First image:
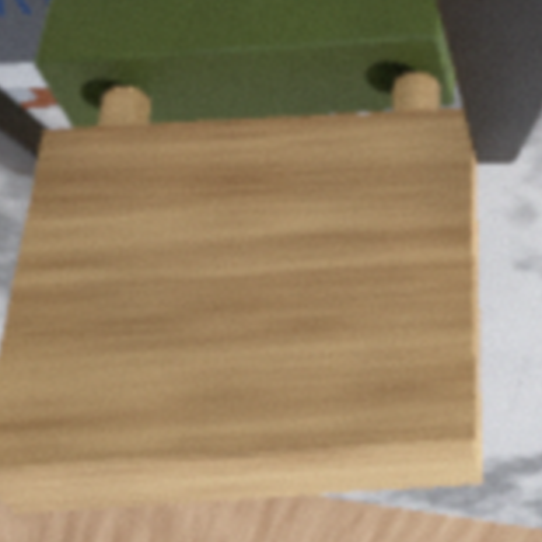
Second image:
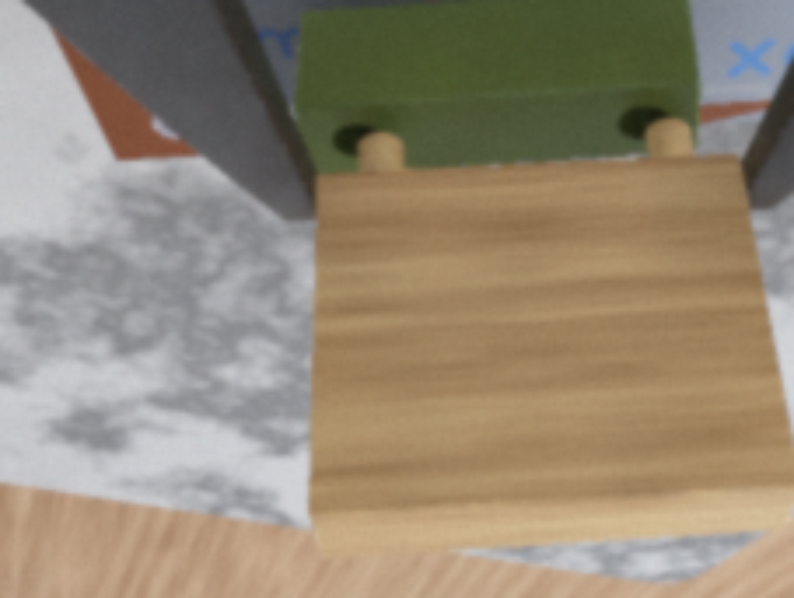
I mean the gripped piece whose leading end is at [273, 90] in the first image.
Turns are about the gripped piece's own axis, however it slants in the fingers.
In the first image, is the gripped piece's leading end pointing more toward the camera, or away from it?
Away
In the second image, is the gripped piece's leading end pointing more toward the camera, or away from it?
Away
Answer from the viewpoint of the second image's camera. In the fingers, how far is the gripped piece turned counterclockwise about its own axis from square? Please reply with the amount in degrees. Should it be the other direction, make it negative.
0
